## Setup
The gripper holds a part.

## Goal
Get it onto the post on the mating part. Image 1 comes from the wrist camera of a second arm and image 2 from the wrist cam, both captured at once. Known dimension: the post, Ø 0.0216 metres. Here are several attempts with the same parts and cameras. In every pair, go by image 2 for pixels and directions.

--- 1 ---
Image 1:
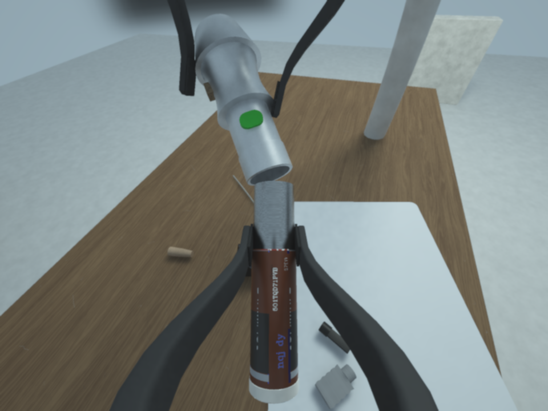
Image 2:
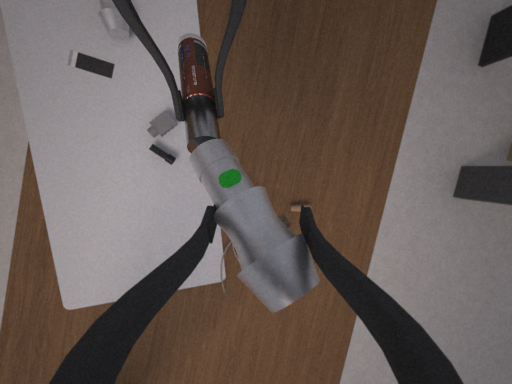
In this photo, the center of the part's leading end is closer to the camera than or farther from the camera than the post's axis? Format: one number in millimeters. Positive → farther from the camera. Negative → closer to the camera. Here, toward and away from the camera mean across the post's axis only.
-0.5
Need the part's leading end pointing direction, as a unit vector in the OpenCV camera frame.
[-0.52, -0.79, 0.32]

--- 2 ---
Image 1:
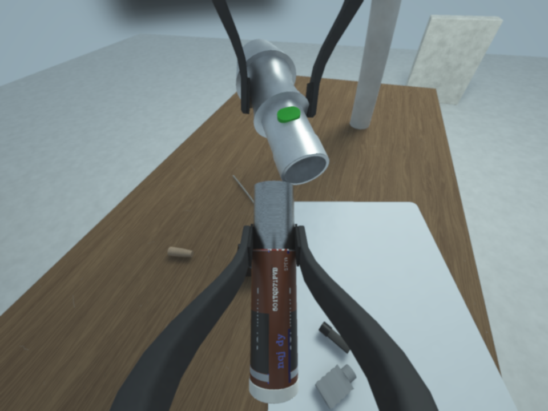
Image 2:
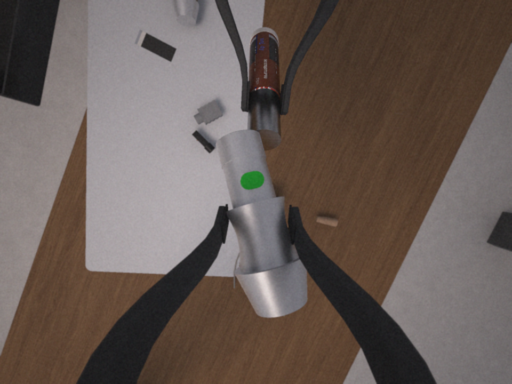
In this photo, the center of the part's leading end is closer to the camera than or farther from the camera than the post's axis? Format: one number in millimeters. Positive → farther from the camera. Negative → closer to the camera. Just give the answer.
-8.1
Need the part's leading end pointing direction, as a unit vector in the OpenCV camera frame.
[-0.26, -0.96, 0.13]

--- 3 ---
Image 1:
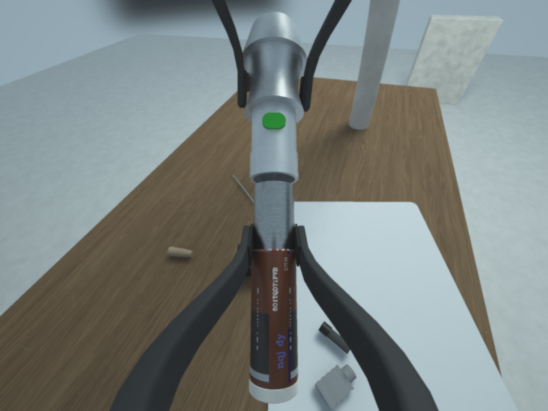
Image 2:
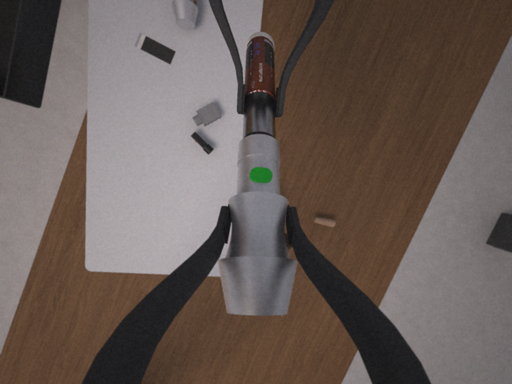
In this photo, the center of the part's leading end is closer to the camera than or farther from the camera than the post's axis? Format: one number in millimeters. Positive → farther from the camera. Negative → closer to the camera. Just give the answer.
0.0
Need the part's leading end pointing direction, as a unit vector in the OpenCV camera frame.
[0.02, -0.91, 0.42]

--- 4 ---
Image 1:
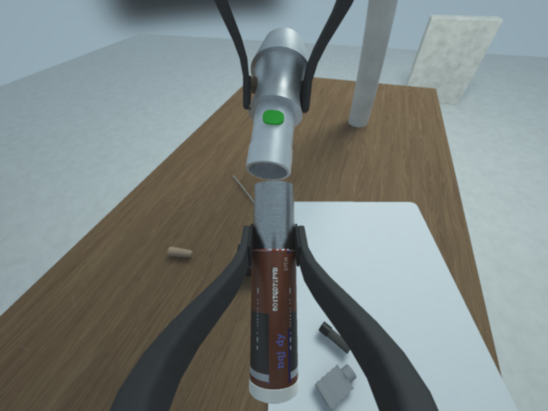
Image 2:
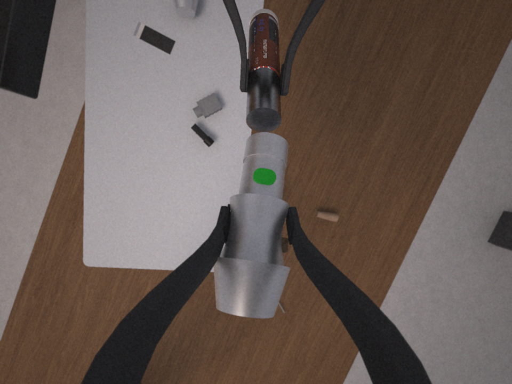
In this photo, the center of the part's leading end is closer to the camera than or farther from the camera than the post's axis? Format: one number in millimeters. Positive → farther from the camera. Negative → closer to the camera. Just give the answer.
+8.6
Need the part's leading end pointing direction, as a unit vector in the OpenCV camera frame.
[0.13, -0.93, 0.34]

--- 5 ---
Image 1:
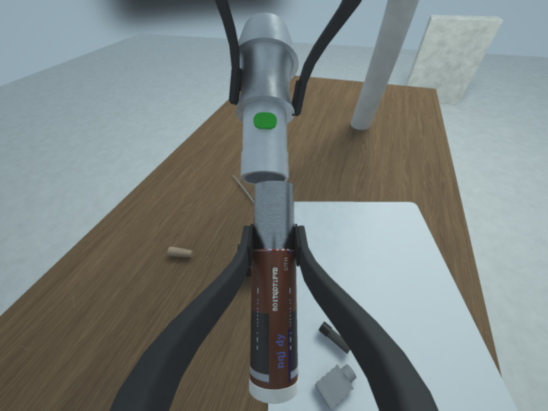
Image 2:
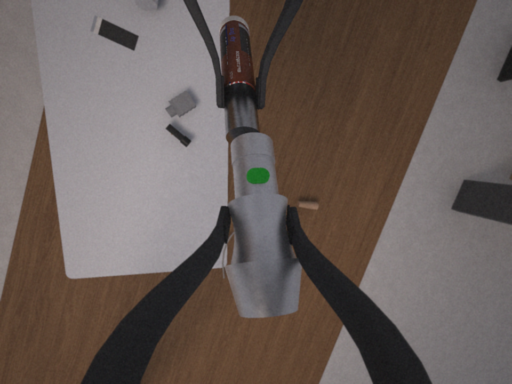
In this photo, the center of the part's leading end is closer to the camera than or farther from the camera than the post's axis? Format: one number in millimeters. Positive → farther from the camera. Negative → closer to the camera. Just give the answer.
+2.1
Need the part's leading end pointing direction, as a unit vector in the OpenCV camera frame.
[-0.09, -0.93, 0.35]
